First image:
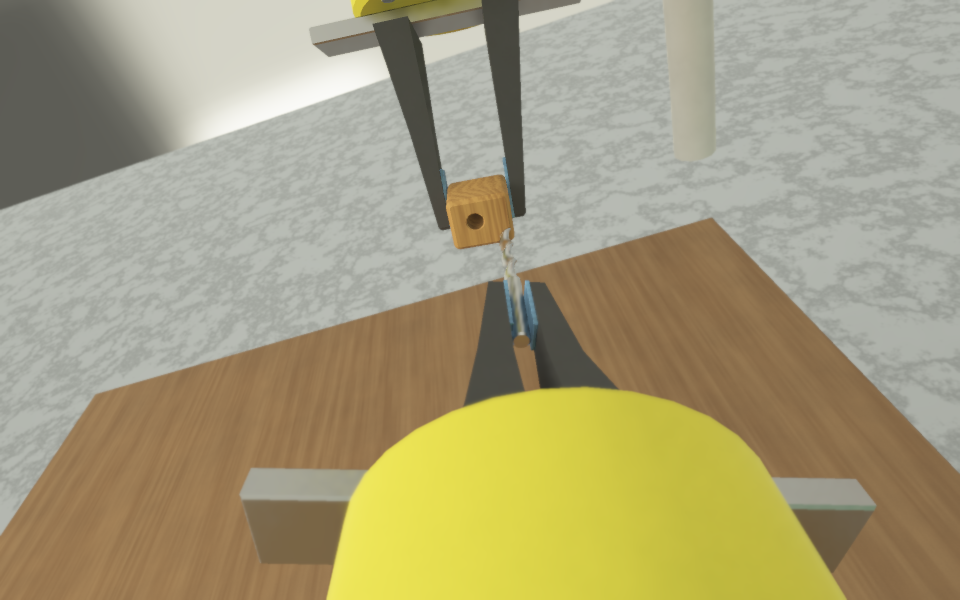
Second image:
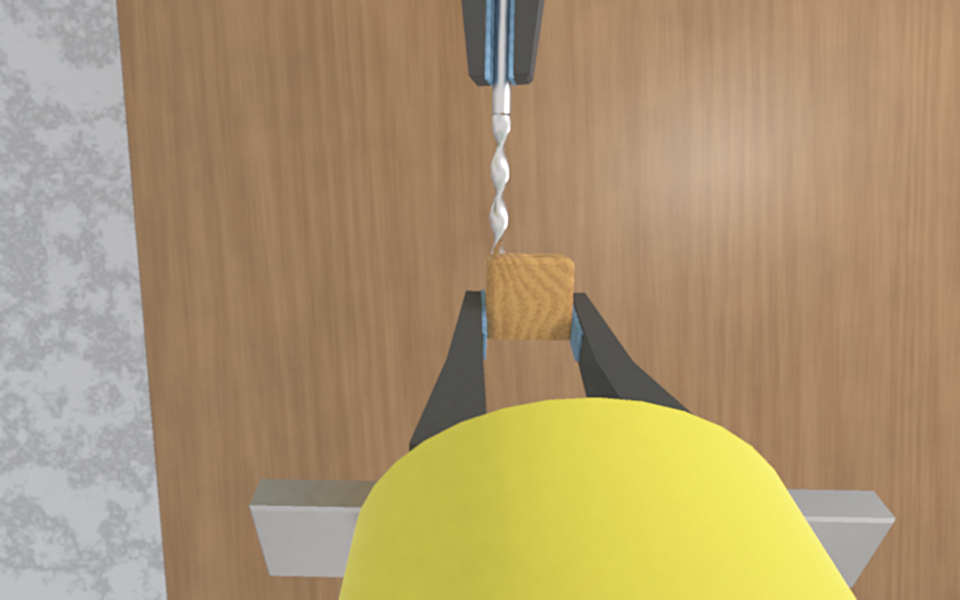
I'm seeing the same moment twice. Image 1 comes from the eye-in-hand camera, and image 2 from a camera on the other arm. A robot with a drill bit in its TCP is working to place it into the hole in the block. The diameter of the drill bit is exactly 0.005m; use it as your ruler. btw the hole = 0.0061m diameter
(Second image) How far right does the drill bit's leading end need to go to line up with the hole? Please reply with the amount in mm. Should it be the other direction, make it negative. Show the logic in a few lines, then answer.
Leading end at [497, 253], hole at [535, 255]
Gap along the axis ≈ 0.2 mm
Pushed straight in, it lands at [497, 253]
Its miss has a component of 37.7 px left
Scale that way ≈ 3.67 px/mm
Offset = 37.7 / 3.67 = 10.3 mm
Answer: 10.3

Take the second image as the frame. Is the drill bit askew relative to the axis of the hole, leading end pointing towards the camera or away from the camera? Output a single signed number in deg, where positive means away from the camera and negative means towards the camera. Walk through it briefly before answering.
Leading end at [497, 253]
50 mm back along its center line: [502, 63]
If it were straight, that would be at [502, 63]
The difference has a component of 0.0 px away from the camera
At about 1.07 px/mm, that's 0.0 / 1.07 = 0.0 mm
Its back end leans asin(0.0 / 50) = 0° that way
Answer: 0

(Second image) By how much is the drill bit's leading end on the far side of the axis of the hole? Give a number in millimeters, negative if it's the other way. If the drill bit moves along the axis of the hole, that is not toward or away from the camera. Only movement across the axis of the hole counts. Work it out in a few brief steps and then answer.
The second image: leading end at [497, 253], hole at [535, 255]
The first image: leading end at [505, 232], hole at [475, 222]
Let g be the gap along the axis, d the offset away from the second image's camera, and s the offset to the right in the second image
s ≈ -10.3 mm
In the second image it looks 0.5 mm out along the axis: 1.0 g + 0.08 d = 0.5
In the first image it looks 4.1 mm out along the axis: 0.39 g + 0.92 d + 0.05 s = 4.1
Solving: g = 0.1 mm, d = 5.0 mm
Answer: 5.0
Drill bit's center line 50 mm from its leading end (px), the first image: [516, 306]
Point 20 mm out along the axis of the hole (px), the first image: [476, 246]
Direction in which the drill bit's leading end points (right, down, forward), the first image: [0.00, -0.53, 0.85]
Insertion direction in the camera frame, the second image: [-0.01, 0.99, 0.17]
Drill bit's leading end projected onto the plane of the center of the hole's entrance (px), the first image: [505, 232]

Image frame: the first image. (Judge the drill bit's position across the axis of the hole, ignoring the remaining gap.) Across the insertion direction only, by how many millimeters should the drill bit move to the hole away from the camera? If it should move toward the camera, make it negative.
-5.1 mm

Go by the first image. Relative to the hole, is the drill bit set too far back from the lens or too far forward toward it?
Too far back from the lens, 5.1 mm.
